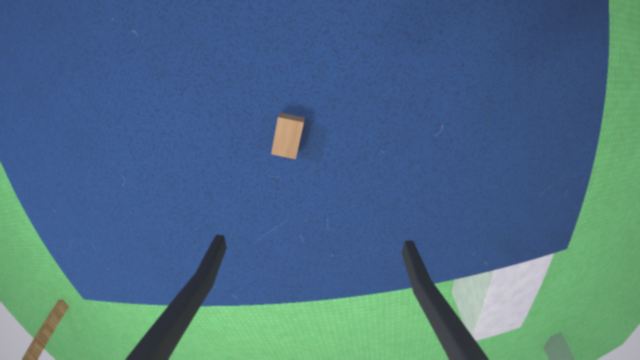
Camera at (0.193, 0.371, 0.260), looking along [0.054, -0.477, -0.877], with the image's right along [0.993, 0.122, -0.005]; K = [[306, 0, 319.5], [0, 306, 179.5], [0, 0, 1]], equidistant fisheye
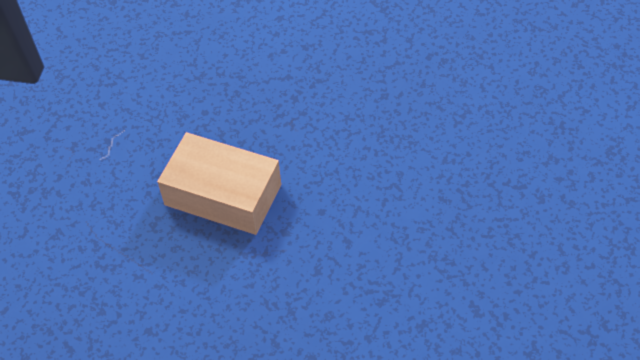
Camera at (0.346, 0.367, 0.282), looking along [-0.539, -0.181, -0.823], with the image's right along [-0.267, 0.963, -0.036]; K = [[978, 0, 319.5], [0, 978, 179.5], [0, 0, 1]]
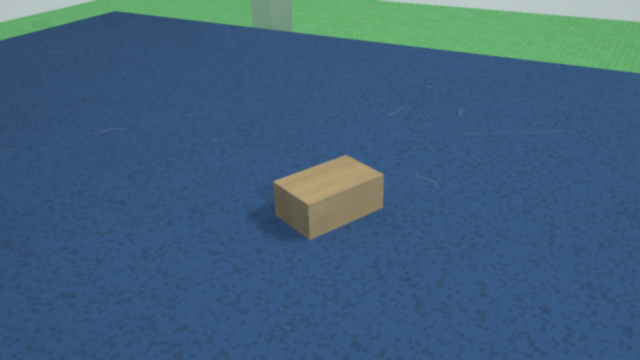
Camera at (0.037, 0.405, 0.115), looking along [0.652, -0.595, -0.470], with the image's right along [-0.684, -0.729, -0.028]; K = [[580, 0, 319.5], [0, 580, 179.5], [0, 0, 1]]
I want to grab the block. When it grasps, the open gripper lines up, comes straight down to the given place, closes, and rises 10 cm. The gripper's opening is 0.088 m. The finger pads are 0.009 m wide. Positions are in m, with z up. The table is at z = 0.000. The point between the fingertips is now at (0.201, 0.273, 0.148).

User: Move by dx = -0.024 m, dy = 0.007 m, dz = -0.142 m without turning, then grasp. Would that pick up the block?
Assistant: Yes.

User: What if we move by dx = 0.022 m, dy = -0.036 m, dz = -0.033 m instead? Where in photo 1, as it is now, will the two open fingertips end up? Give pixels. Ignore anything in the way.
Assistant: (275, 255) and (409, 257)

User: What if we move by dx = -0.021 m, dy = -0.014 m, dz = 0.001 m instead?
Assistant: (189, 257) and (357, 266)

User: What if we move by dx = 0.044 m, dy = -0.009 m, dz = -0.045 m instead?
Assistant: (313, 214) and (445, 216)

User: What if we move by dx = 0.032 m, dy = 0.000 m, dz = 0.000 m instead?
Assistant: (289, 250) and (458, 250)

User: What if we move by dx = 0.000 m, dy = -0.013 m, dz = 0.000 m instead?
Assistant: (227, 260) and (396, 265)

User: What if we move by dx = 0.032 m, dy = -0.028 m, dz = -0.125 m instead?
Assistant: (299, 178) and (397, 181)

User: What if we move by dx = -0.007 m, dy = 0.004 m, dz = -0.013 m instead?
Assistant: (218, 217) and (386, 223)
